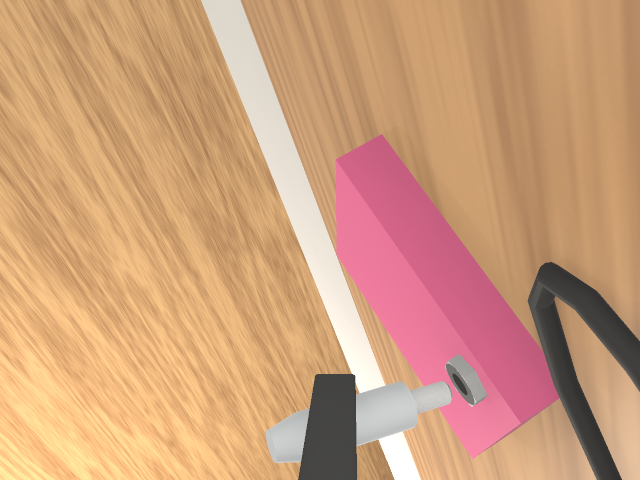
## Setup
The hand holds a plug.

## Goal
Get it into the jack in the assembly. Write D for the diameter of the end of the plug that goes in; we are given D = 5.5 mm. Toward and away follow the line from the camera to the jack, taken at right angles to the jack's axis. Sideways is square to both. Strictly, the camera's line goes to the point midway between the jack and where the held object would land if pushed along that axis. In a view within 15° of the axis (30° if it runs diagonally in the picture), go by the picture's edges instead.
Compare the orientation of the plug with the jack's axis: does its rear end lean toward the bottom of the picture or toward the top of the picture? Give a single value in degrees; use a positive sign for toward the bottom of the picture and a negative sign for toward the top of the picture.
-14
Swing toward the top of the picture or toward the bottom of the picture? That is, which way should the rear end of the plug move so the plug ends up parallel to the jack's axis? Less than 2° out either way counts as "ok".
Down
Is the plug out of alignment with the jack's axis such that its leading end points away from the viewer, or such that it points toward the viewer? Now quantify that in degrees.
Away, 13°
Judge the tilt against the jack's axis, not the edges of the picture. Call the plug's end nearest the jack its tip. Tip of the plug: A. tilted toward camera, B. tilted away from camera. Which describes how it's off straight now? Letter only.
B
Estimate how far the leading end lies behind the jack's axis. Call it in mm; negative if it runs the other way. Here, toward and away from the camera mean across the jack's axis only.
0.0
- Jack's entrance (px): (460, 384)
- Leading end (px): (448, 391)
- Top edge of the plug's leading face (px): (445, 383)
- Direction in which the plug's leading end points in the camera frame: [0.92, -0.20, 0.34]
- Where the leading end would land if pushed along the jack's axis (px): (459, 384)
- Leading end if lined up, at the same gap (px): (448, 391)
